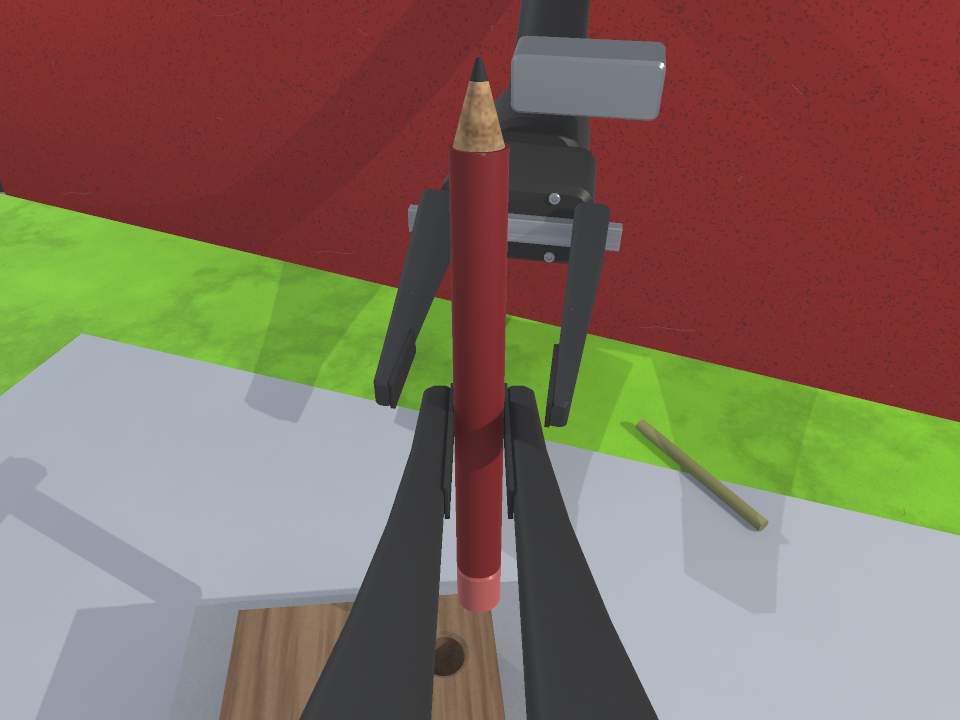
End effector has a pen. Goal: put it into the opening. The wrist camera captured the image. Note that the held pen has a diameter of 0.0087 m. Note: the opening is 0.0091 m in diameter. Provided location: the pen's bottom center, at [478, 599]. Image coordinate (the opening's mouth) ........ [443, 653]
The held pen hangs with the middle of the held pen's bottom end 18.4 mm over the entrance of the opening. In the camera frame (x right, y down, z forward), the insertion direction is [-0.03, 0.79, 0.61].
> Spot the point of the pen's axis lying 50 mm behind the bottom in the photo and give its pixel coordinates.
[478, 387]
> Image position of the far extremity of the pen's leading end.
[478, 586]
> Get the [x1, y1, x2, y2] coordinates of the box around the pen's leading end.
[462, 586, 495, 612]
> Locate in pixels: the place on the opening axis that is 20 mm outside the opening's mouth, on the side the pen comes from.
[443, 599]
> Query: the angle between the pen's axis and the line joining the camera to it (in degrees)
43 deg
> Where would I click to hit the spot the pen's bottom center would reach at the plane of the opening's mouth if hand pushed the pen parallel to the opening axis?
[476, 648]
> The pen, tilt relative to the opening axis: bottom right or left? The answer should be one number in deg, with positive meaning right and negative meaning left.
1
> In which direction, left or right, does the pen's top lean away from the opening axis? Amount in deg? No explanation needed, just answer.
Left, 1 deg
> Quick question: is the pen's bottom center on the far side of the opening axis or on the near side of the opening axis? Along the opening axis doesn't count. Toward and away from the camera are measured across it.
Far side
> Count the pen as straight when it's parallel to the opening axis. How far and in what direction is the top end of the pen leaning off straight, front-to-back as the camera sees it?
9° away from the camera
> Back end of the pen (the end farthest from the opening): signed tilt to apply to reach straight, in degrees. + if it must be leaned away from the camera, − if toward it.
-9°
